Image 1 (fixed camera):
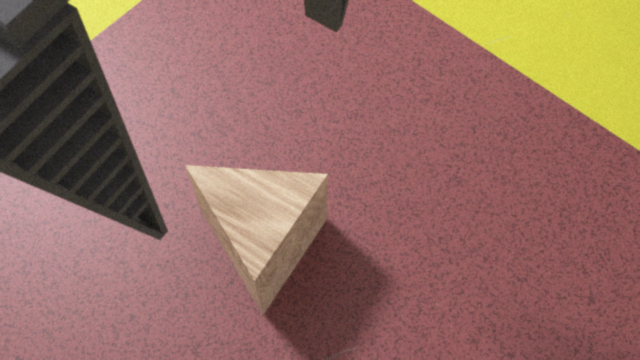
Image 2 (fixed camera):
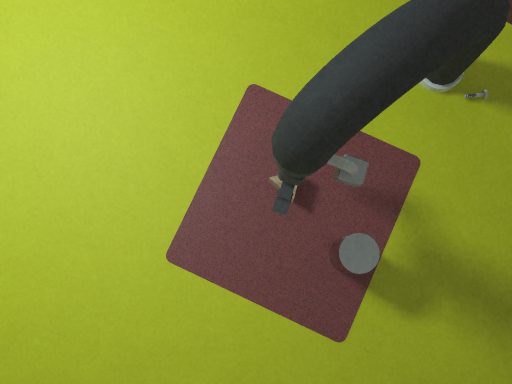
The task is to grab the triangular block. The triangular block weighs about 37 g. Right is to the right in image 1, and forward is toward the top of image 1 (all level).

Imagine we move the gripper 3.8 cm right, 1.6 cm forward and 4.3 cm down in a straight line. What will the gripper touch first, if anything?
Nothing
